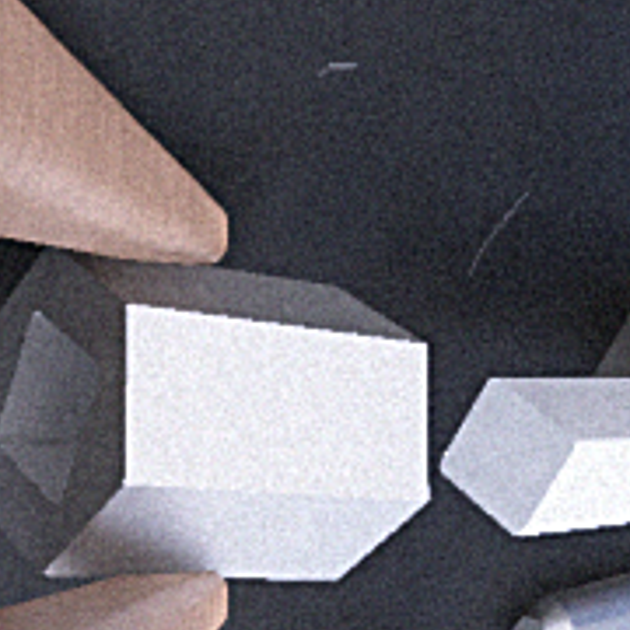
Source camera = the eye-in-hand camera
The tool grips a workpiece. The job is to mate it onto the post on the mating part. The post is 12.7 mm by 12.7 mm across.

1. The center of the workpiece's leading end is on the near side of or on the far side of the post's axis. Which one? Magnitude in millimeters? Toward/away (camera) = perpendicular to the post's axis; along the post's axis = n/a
3.7 mm to the far side
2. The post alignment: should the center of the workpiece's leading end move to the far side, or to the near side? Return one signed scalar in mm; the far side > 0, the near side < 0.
-3.7
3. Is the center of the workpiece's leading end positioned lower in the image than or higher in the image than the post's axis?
higher
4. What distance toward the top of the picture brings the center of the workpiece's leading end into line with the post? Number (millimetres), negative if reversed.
-3.3
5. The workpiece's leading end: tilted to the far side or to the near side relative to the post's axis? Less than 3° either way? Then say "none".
near side
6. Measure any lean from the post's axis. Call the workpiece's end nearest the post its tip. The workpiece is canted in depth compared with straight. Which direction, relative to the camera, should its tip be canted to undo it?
Away from the camera
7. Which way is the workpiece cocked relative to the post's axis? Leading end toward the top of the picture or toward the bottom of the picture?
down
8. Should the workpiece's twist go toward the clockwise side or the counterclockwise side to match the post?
clockwise
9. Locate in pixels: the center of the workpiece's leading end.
(339, 431)
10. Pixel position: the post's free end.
(505, 455)
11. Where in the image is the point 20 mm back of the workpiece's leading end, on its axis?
(174, 417)
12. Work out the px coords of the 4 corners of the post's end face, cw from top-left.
(492, 373), (578, 442), (518, 539), (437, 468)
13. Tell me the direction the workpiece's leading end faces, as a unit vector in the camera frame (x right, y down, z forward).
[0.81, 0.08, 0.58]
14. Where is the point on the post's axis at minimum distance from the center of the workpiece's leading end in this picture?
(371, 463)
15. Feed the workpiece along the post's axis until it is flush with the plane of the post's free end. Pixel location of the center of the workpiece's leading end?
(474, 427)
